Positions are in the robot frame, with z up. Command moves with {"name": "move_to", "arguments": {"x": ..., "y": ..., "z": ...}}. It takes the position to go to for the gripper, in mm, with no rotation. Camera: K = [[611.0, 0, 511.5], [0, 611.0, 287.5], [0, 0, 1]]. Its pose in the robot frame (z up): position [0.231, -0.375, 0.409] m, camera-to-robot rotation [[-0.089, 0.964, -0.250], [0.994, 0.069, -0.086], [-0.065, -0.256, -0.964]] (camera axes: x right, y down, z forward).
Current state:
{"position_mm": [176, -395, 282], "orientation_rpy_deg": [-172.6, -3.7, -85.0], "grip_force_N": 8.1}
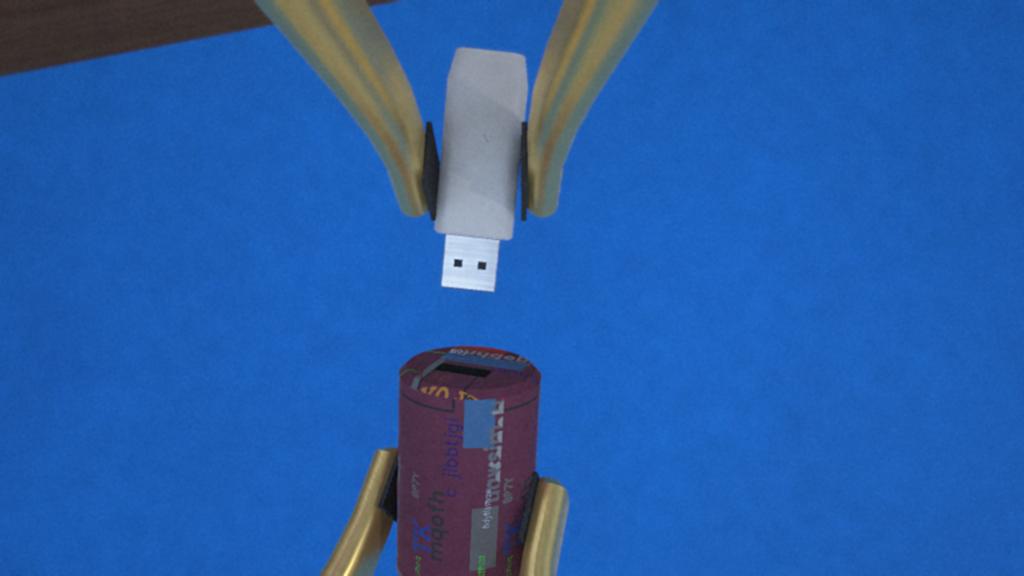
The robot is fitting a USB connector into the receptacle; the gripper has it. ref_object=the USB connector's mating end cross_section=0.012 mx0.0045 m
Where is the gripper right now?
[176, -395, 282]

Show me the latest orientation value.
[-172.6, -3.7, -85.0]
